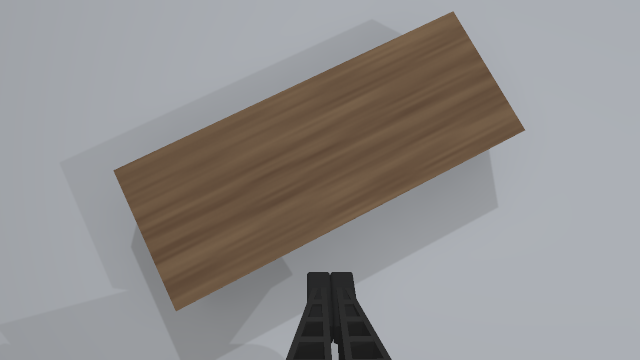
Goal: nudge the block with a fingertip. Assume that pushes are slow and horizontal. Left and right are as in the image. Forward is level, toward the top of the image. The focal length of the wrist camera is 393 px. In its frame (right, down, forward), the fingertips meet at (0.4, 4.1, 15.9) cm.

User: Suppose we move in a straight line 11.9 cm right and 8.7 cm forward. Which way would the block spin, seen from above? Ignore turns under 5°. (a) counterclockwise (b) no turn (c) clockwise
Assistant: b
